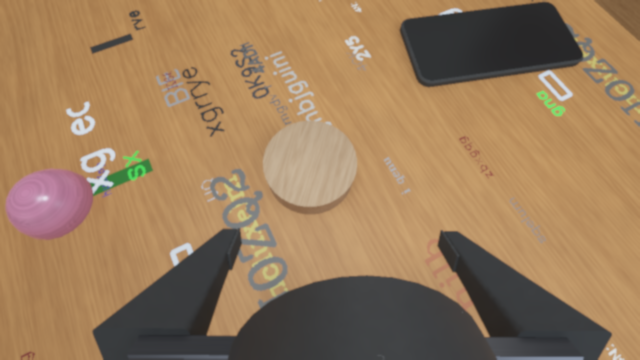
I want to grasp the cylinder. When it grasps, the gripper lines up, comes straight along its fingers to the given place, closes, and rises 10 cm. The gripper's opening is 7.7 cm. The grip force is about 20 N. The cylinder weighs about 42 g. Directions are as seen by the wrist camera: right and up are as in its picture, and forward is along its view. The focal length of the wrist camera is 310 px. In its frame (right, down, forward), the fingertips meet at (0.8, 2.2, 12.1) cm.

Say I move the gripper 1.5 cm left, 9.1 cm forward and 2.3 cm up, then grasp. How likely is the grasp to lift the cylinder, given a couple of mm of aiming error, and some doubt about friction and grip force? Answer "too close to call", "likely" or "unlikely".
too close to call
